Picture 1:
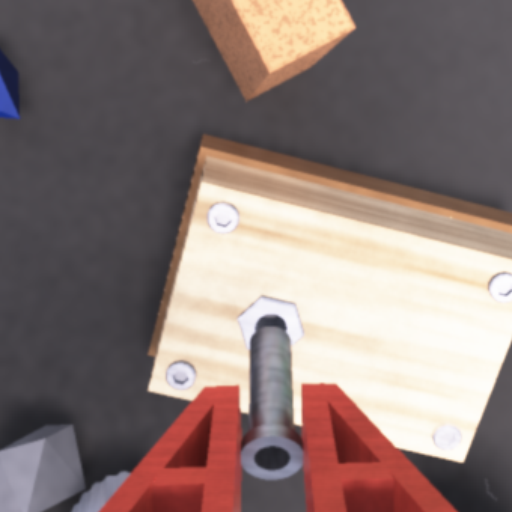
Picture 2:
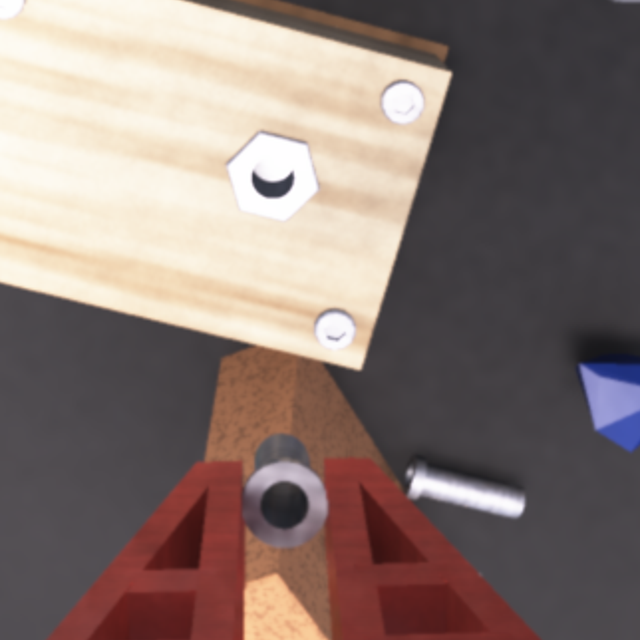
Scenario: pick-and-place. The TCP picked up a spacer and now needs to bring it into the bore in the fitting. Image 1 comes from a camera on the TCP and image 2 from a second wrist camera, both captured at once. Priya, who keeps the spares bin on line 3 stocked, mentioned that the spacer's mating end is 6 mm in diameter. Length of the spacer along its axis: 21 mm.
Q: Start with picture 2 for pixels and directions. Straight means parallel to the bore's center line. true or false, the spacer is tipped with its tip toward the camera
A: false
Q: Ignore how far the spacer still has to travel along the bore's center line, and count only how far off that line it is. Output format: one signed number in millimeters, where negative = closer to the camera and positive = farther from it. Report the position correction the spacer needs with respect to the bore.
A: -20.7
